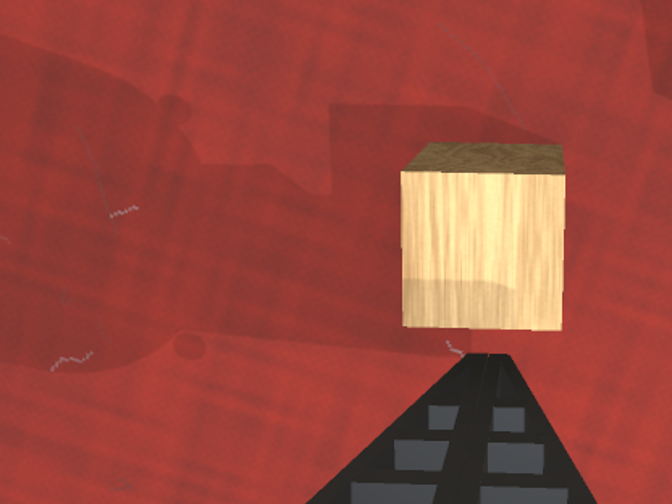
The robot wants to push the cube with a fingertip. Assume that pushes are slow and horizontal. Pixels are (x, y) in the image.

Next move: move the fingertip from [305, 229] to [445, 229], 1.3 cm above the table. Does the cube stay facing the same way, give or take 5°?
Yes

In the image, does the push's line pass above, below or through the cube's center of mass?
Through it

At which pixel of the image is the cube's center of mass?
[489, 227]
